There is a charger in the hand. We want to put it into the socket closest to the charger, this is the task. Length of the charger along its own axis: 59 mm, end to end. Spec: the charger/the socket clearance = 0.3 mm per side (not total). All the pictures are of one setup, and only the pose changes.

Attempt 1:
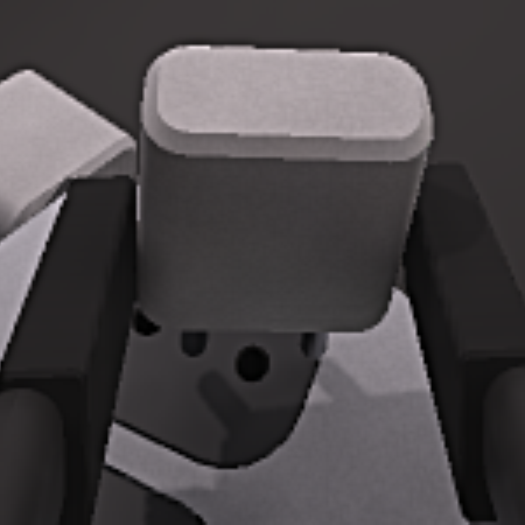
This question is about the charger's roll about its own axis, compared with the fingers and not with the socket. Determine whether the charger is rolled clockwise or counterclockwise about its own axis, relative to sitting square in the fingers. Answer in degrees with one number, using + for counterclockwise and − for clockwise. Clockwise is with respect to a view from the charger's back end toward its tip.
0
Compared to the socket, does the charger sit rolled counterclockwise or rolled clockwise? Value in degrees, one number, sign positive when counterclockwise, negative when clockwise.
25
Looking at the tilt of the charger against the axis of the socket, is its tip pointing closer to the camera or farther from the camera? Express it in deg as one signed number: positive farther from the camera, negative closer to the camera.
4
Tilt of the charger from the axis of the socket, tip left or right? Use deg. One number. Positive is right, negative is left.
-6
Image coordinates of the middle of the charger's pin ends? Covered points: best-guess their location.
[253, 344]
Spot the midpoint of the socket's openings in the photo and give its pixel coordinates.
[199, 340]

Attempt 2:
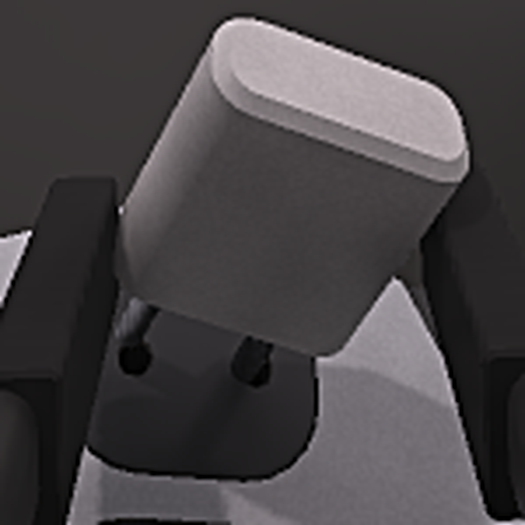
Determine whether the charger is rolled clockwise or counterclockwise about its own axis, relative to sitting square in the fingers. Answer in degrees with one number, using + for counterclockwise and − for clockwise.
-3
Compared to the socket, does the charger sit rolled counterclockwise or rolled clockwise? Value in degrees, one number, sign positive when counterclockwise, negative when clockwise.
-3
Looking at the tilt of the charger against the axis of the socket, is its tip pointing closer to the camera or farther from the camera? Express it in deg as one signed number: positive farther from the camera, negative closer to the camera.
-3
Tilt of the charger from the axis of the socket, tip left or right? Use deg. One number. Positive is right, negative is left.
-12
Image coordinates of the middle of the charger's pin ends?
[185, 352]
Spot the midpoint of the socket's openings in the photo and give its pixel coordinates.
[195, 362]

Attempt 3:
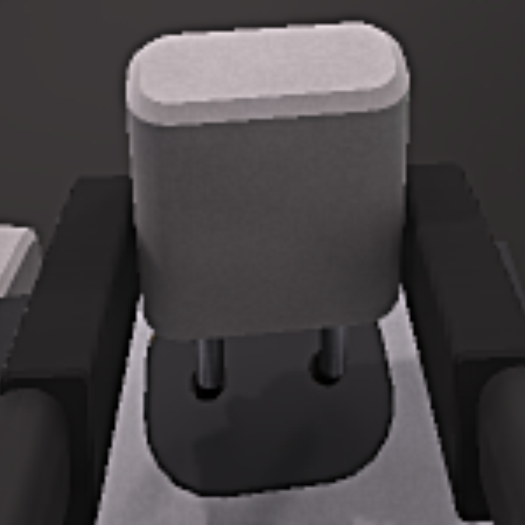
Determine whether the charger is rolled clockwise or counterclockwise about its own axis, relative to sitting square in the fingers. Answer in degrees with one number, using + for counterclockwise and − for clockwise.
3
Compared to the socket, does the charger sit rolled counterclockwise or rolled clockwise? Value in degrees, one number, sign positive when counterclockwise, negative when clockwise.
-1
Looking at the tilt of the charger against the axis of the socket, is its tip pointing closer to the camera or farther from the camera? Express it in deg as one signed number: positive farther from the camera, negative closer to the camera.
-7
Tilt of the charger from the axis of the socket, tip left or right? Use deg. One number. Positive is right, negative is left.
0
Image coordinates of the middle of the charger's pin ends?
[272, 371]
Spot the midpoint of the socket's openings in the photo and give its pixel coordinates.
[267, 375]

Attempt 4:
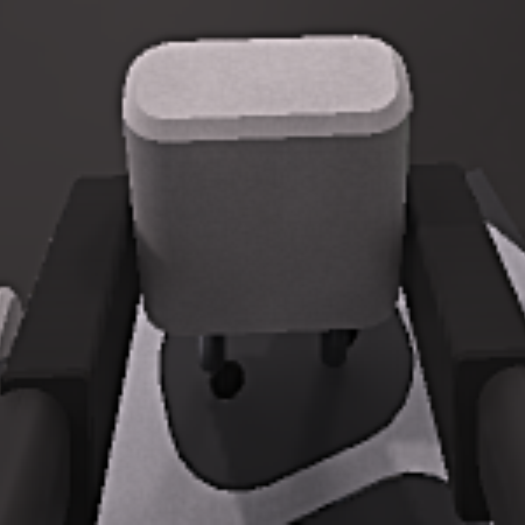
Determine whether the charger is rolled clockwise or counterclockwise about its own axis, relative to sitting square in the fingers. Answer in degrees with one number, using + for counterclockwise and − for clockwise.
0
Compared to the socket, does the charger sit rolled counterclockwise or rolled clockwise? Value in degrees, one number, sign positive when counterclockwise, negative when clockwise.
-16
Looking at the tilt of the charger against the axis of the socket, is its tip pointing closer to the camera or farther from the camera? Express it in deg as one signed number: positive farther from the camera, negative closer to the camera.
-1
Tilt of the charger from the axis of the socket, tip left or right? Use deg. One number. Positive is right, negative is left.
-6
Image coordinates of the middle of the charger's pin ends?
[273, 357]
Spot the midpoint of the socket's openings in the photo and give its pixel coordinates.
[284, 355]

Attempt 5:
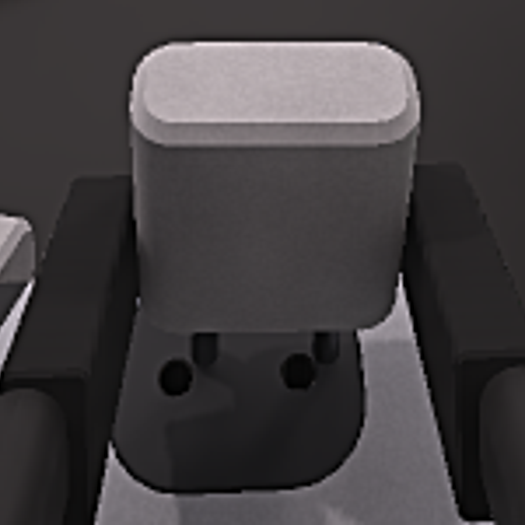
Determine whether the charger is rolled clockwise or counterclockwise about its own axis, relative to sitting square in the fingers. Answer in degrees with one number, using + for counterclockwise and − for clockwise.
0
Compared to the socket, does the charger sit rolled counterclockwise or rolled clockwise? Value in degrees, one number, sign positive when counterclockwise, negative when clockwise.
0
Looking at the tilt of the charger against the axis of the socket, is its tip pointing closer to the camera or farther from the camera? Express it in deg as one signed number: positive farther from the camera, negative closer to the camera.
2
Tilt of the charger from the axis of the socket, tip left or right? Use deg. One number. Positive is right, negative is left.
-2
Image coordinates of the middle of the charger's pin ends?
[265, 353]
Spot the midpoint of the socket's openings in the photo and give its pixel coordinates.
[237, 374]

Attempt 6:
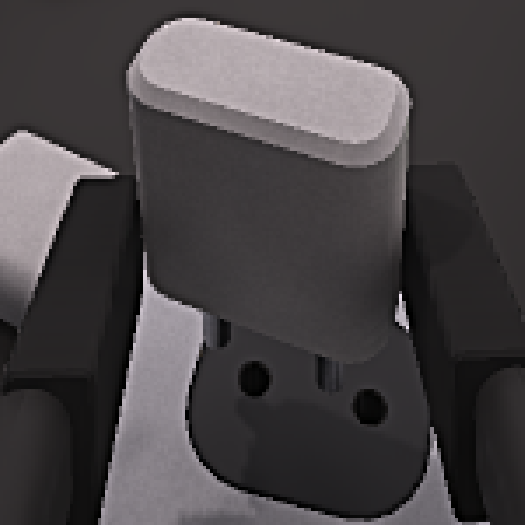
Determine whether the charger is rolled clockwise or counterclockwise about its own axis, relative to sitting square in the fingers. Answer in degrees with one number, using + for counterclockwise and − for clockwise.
-23
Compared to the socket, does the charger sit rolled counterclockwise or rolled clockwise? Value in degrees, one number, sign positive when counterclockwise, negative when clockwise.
-8
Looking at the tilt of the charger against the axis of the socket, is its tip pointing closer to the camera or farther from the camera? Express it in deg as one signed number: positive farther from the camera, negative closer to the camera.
0
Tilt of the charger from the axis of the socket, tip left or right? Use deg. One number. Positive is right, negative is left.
2
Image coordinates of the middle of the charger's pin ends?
[272, 357]
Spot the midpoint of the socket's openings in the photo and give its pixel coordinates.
[311, 392]

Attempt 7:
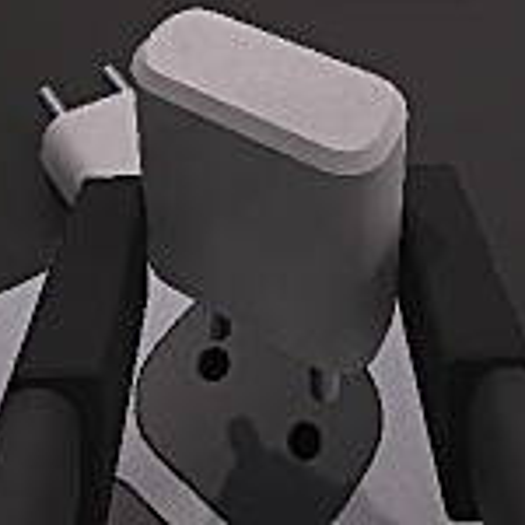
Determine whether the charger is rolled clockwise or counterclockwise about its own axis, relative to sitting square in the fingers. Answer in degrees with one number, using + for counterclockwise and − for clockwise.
-31
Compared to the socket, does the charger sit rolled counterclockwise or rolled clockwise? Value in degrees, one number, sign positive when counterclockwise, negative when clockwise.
9
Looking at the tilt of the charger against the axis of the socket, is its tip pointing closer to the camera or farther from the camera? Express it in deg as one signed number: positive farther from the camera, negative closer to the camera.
0
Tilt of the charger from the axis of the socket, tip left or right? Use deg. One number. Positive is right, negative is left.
0
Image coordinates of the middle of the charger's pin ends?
[269, 359]
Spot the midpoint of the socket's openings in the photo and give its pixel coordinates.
[257, 401]

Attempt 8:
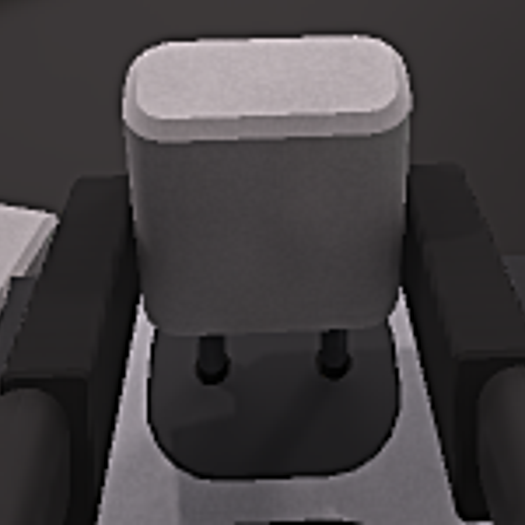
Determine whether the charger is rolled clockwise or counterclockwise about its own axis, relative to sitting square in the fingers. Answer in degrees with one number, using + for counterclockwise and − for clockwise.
0
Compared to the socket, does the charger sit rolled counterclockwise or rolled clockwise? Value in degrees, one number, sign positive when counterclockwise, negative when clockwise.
0
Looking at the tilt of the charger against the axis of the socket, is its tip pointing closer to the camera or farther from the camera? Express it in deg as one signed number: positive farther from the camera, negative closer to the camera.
0
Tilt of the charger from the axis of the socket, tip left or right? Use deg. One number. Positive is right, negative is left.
0
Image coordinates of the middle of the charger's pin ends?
[273, 357]
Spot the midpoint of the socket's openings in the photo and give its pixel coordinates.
[273, 364]
